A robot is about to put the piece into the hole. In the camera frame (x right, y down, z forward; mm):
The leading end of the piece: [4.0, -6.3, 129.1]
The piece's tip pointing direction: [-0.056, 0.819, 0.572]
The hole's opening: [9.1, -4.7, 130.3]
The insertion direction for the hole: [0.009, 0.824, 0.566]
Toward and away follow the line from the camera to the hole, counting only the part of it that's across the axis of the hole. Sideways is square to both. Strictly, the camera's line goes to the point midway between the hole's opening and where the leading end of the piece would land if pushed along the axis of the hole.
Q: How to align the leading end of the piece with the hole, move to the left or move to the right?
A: right
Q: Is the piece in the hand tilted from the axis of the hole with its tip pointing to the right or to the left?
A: left
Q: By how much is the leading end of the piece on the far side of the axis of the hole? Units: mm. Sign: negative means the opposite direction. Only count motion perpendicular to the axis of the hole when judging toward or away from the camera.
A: -0.3
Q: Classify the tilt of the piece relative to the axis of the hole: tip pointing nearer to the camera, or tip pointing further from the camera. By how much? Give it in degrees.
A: further, 0.3°
